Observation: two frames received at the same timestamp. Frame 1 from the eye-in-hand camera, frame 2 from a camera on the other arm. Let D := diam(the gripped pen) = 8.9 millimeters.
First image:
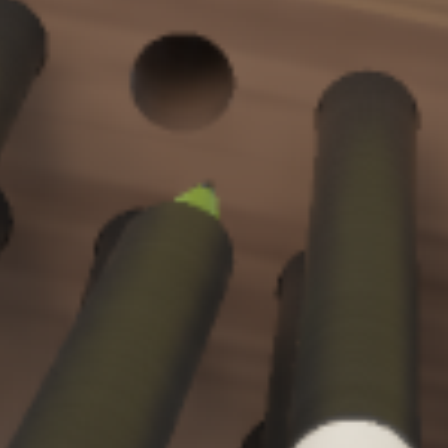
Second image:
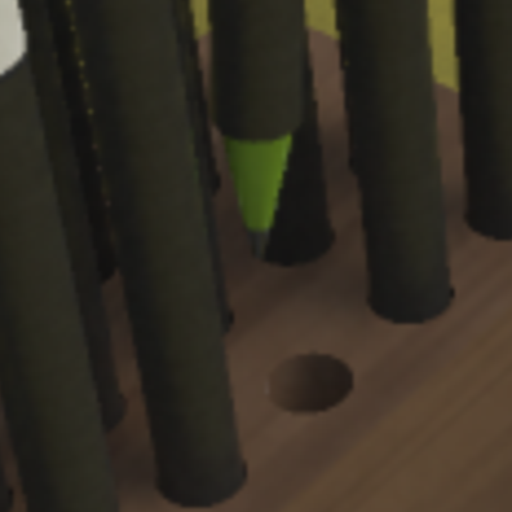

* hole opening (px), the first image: [182, 82]
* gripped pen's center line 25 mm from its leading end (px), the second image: [256, 54]
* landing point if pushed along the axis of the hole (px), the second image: [278, 402]
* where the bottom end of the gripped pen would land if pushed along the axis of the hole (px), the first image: [226, 98]
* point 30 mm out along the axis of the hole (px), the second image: [280, 164]
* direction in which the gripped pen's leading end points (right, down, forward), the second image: [-0.02, 0.72, 0.69]
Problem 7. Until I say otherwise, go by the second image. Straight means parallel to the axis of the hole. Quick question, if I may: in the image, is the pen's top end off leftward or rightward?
It is off 6° rightward.
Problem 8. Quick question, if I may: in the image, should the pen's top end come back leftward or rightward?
It should come back 6° leftward.
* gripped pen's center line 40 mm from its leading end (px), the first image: [123, 372]
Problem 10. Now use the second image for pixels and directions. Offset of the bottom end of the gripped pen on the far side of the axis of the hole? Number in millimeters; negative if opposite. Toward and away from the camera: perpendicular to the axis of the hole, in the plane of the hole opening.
-2.5
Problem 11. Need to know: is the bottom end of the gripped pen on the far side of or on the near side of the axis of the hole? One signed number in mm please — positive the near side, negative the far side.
2.5
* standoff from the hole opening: 20.6 mm
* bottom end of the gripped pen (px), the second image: [257, 256]
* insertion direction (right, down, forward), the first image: [-0.04, -0.18, 0.98]
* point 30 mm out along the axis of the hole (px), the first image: [147, 213]
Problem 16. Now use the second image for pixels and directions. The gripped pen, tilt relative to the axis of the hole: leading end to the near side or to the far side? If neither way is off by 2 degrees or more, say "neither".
neither
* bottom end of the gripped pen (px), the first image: [208, 186]
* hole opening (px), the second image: [309, 383]
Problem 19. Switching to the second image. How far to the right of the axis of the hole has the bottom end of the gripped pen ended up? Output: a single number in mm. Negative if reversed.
-3.5
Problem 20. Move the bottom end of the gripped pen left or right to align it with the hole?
right
